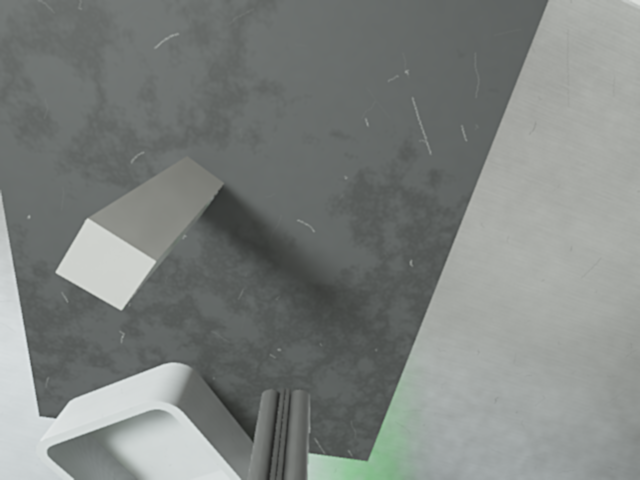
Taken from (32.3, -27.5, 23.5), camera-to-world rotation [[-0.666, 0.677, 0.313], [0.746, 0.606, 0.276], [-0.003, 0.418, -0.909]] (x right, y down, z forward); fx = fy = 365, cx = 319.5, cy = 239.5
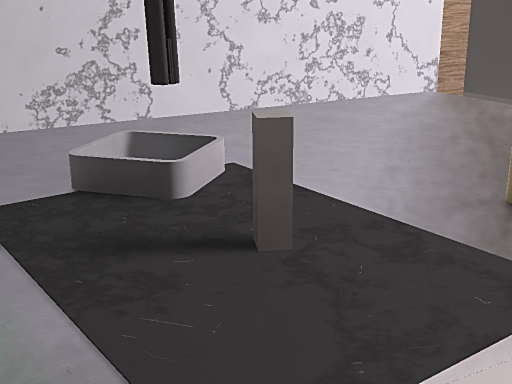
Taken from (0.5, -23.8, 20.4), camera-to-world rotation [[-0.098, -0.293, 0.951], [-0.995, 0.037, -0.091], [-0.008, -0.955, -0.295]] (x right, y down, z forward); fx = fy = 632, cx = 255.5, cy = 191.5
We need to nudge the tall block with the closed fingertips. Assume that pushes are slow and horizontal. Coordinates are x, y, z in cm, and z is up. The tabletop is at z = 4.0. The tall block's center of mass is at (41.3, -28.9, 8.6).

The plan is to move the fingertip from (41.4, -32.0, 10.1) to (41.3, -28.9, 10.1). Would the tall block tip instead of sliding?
Yes.
